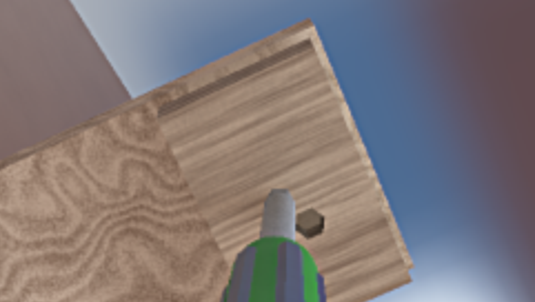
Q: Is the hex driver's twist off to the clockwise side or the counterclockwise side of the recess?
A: clockwise
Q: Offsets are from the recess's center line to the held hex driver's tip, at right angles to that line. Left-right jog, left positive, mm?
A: -6.3 mm
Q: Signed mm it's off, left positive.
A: 6.3 mm
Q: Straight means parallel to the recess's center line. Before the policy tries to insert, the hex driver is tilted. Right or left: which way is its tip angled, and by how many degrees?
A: Right, 3 degrees
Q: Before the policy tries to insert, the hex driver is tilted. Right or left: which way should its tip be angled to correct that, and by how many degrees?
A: Left, 3 degrees
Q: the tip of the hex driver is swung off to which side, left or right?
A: right
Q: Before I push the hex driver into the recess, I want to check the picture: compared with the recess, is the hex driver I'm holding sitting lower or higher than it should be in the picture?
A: higher
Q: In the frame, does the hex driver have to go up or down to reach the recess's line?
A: It has to go down in the frame.
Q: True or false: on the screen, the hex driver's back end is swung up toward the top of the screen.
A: True
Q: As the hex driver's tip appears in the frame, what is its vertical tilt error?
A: Tip tilted down
